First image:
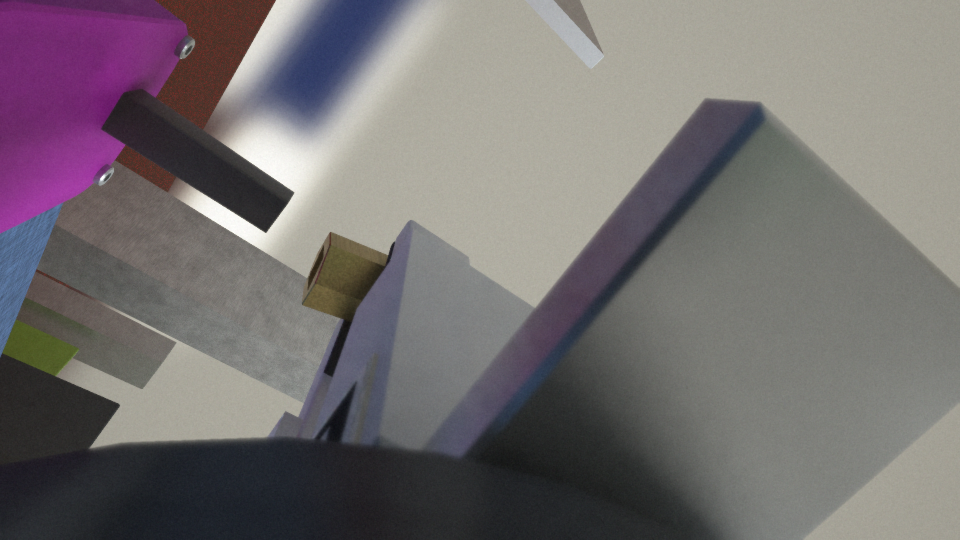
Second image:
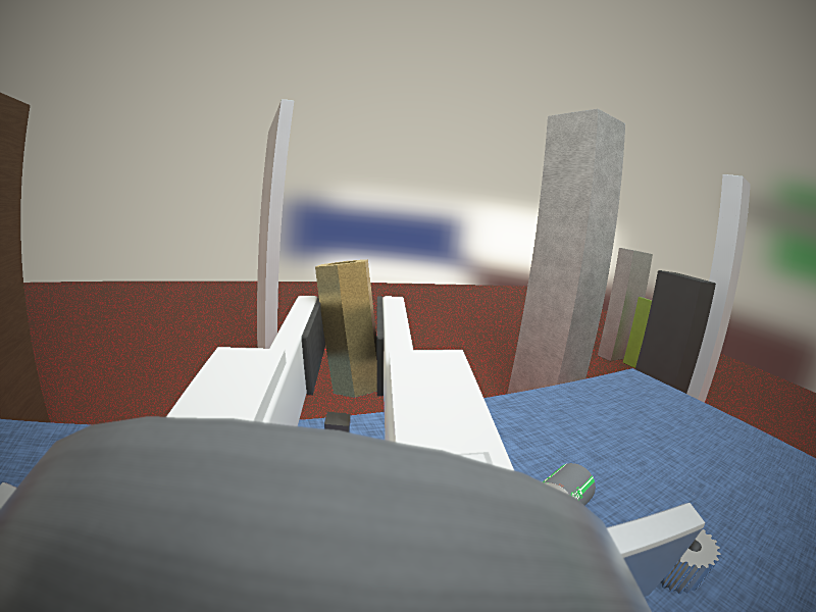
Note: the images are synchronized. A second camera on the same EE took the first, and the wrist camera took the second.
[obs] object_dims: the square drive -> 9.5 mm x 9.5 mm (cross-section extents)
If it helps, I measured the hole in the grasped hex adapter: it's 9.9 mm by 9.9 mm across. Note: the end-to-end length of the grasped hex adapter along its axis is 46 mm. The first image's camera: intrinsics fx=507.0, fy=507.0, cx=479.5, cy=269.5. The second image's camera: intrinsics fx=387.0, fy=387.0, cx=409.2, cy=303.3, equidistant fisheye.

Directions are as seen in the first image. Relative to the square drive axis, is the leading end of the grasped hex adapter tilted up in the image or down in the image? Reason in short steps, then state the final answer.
Leading end at (315, 267)
10 mm back along its center line: (353, 281)
If it were straight, that would be at (349, 288)
The difference has a component of 8.0 px up in the image
At about 3.9 px/mm, that's 8.0 / 3.9 = 2.1 mm
Its back end leans asin(2.1 / 10) = 12° that way, so its leading end points down in the image
Answer: down
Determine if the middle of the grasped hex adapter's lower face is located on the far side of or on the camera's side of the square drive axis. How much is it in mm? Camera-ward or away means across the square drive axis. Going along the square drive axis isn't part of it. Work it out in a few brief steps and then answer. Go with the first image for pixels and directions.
The first image: leading end at (315, 267), square drive at (280, 212)
The second image: leading end at (358, 387), square drive at (337, 418)
Let g be the gap along the axis, d the offset away from the first image's camera, and s the offset downward in the first image
s ≈ 6.6 mm
In the first image it looks 14.3 mm out along the axis: 1.0 g - 0.03 d = 14.3
In the second image it looks 12.2 mm out along the axis: 0.86 g + 0.47 d - 0.23 s = 12.2
Solving: g = 14.4 mm, d = 2.9 mm
Answer: 2.9 mm to the far side
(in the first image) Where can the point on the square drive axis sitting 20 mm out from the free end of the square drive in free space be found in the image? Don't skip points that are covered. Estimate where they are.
(351, 258)
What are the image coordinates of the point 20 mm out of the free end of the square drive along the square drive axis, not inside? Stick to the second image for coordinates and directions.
(339, 372)
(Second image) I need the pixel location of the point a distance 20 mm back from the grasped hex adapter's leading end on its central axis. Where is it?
(351, 335)
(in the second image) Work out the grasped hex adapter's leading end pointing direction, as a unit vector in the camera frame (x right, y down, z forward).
[0.09, 0.98, 0.18]
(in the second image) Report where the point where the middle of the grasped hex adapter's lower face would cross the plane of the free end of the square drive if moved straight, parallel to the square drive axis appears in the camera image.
(356, 419)
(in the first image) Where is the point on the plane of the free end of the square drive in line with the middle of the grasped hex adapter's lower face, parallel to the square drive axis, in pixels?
(263, 234)
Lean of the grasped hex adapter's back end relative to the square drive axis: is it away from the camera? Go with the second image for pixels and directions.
yes
